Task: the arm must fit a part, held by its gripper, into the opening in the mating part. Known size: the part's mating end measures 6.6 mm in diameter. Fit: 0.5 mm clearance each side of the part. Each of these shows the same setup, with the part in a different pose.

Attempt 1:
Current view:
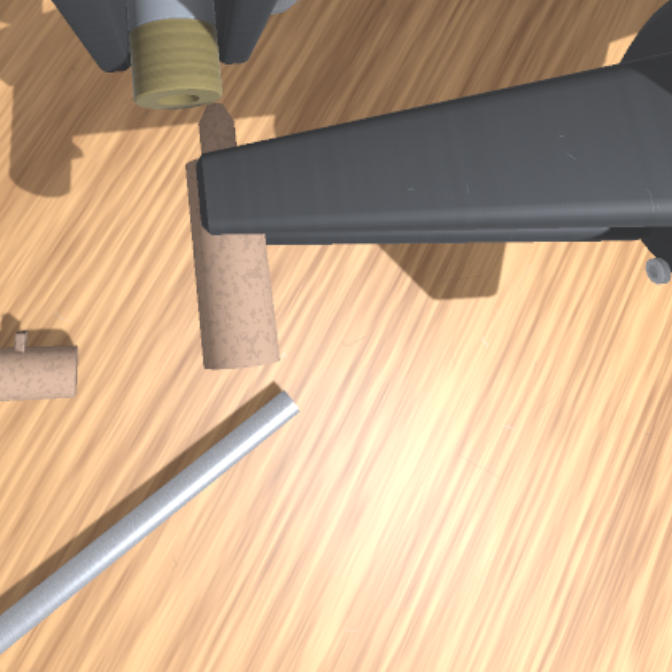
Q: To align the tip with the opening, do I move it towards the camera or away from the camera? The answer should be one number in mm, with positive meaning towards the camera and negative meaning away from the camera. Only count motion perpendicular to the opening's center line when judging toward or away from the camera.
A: 5.8
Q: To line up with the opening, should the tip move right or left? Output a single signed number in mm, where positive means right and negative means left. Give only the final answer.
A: -6.4

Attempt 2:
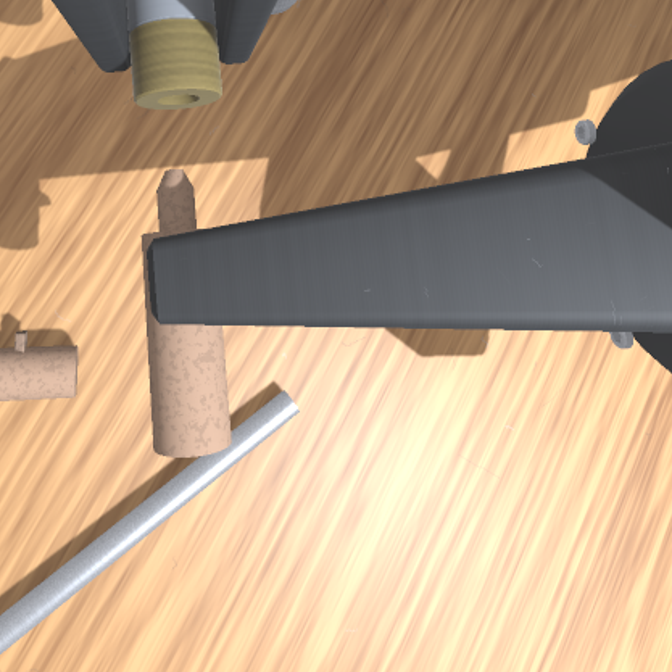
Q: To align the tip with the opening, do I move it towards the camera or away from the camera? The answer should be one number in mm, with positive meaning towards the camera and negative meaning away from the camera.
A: 2.9
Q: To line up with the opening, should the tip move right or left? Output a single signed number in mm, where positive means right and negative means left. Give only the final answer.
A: 1.8

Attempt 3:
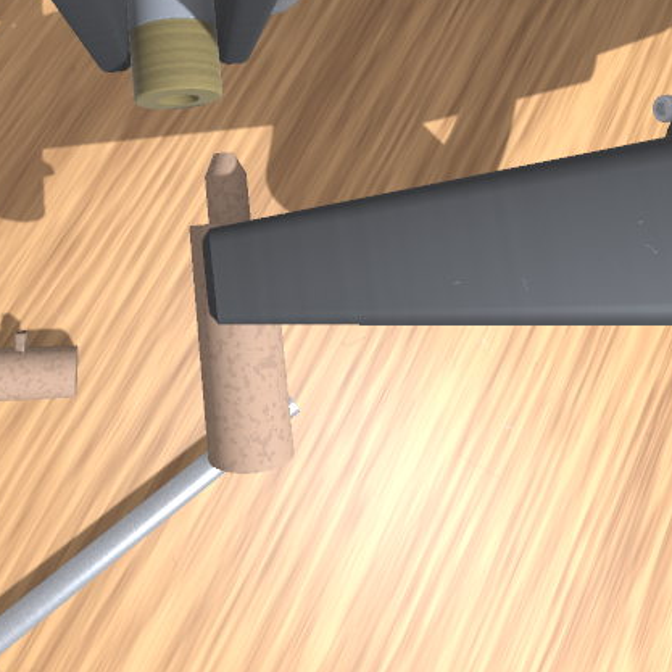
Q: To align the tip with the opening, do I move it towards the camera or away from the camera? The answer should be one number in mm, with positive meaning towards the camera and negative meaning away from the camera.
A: -8.4
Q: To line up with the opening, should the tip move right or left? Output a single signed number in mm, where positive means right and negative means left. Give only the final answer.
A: -6.7

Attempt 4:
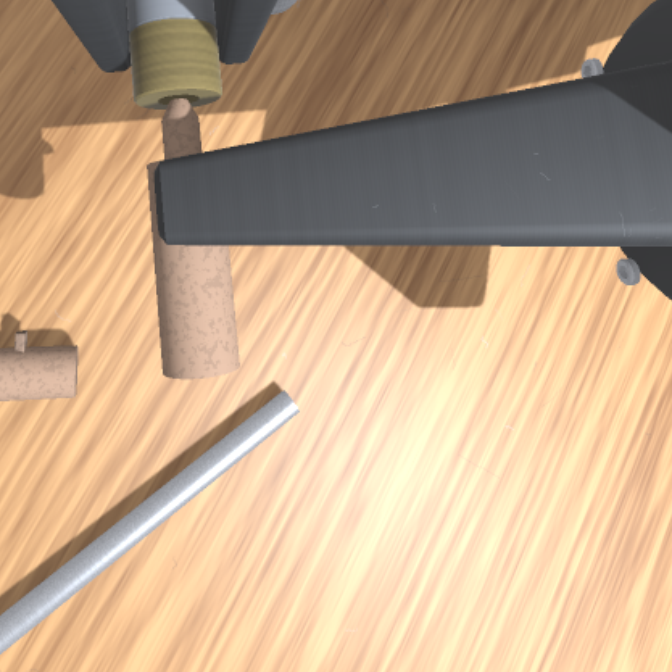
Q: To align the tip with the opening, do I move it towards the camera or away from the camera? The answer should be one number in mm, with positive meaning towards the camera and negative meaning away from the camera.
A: 0.0
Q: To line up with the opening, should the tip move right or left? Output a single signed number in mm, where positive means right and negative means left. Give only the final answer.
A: 0.0

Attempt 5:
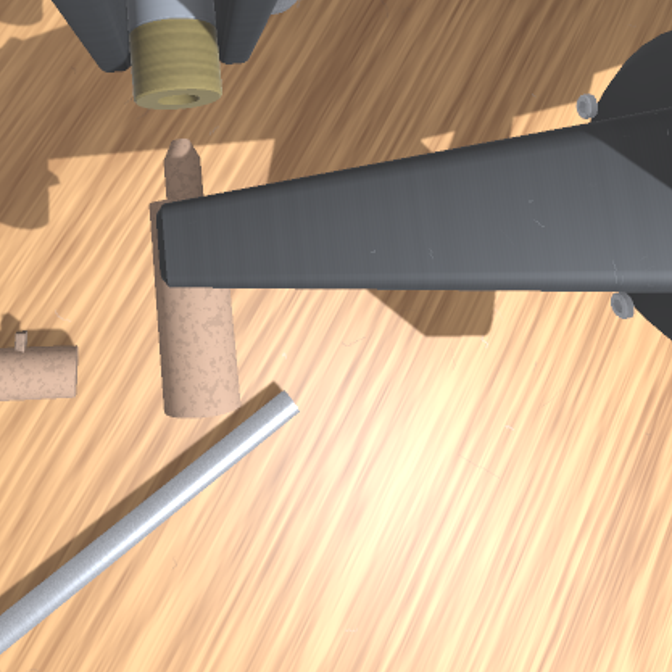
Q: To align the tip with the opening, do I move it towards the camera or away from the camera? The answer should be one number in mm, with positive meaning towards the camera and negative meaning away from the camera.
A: 3.4
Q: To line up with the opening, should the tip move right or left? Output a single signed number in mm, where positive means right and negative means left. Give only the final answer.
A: 0.3

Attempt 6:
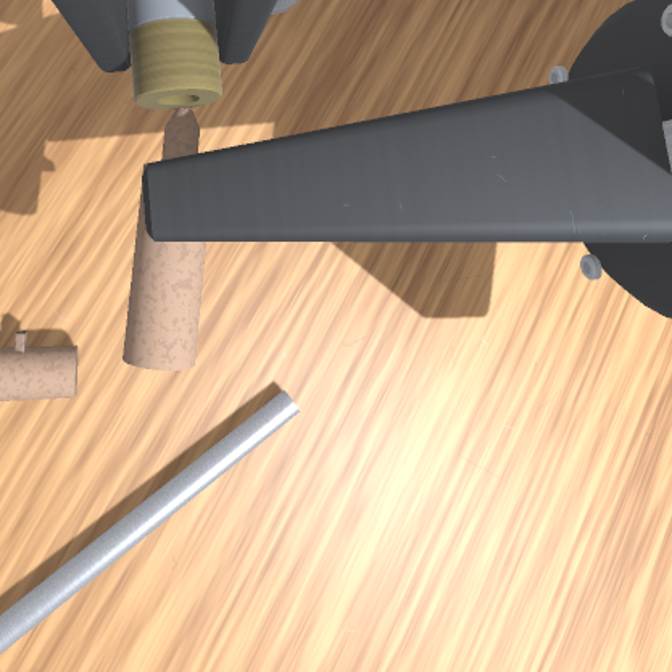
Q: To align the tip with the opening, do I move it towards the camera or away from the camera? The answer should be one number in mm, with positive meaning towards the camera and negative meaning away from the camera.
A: 6.8
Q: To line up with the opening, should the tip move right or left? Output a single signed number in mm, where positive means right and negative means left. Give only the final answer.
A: -0.9

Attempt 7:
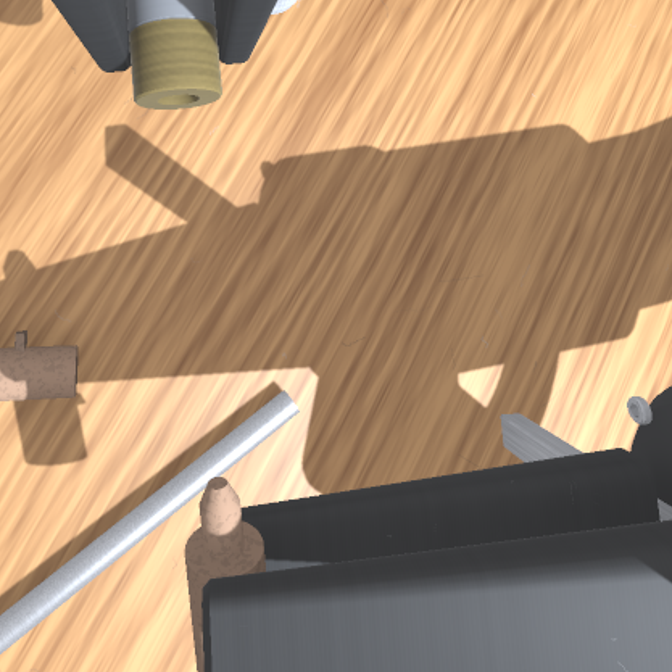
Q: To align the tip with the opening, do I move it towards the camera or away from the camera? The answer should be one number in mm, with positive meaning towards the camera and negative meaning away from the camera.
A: -1.4
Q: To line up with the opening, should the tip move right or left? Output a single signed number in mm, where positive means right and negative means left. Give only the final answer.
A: -1.0

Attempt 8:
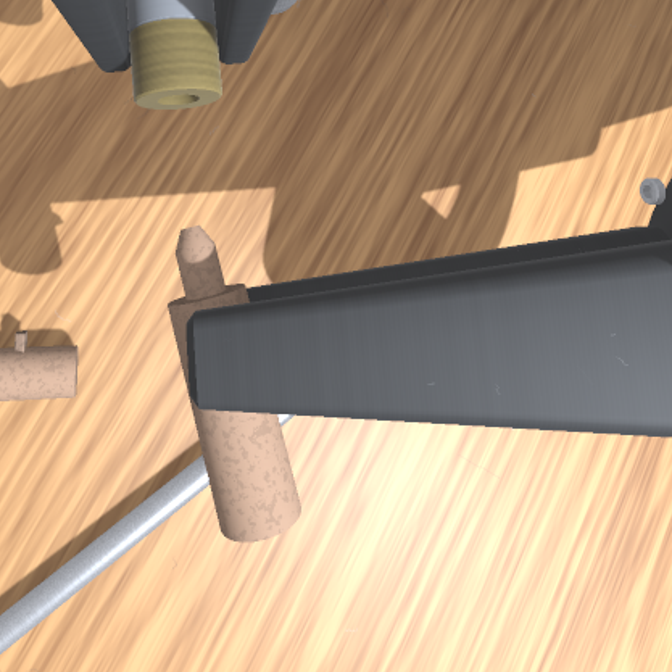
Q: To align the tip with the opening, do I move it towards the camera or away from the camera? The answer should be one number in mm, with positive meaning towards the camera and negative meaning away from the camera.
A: -5.1
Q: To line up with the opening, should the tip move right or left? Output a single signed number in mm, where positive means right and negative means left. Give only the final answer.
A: -0.1
